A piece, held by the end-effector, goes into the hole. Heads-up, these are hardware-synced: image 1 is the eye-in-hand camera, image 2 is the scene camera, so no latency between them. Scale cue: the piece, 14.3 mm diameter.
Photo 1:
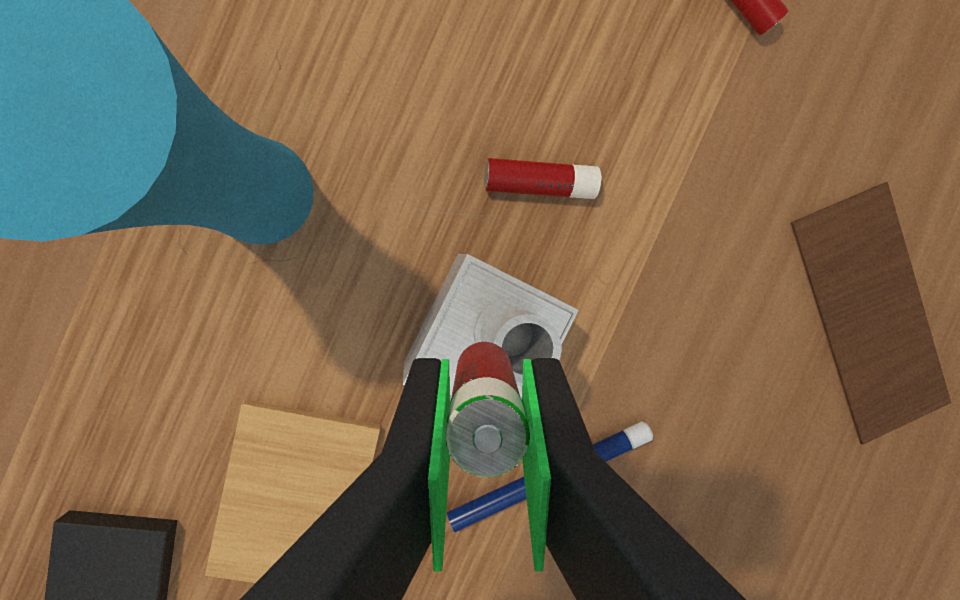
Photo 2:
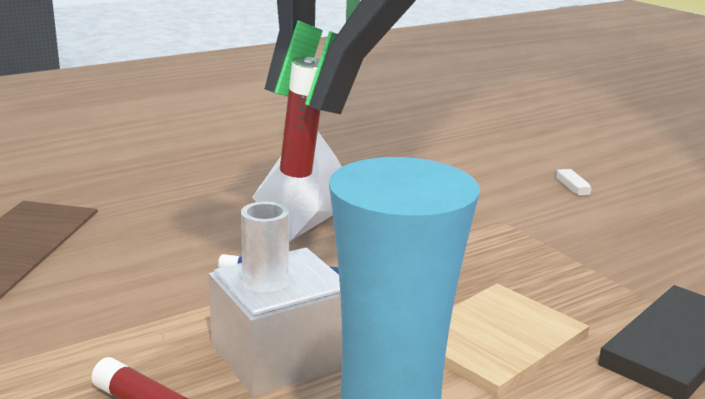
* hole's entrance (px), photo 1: [527, 349]
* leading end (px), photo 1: [484, 368]
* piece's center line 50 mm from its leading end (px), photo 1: [487, 437]
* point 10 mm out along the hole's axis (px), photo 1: [535, 355]
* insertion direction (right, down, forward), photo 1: [-0.13, -0.08, 0.99]
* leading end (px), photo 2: [295, 171]
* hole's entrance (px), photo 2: [264, 211]
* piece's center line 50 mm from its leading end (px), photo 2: [309, 61]
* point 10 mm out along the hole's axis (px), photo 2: [264, 191]
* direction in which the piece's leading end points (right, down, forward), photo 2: [-0.14, 0.88, 0.45]
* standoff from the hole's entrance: 23.9 mm
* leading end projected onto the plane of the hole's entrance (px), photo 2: [295, 220]
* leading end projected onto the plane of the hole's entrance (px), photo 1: [473, 351]
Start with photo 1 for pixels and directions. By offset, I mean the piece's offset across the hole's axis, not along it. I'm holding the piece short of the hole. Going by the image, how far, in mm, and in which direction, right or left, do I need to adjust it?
17.0 mm, right
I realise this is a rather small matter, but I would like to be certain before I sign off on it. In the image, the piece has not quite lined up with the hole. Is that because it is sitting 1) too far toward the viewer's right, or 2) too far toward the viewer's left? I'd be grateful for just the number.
2
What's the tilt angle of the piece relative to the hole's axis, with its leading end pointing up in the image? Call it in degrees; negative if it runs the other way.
1
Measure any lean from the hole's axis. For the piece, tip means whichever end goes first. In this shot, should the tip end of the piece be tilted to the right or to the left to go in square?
It should be tilted to the left.
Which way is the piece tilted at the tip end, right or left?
Right
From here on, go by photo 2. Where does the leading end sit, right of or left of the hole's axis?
right
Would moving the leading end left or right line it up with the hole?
left
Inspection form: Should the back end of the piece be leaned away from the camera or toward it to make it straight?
The back end should be leaned 4° away from the camera.
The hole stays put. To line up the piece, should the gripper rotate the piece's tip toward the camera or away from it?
Rotate the tip 4° toward the camera.
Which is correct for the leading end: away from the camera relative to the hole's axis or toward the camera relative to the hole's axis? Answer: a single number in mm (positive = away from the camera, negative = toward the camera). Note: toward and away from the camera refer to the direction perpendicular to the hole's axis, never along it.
-10.0
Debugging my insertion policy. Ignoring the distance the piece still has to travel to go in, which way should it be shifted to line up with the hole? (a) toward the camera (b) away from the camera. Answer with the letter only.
b
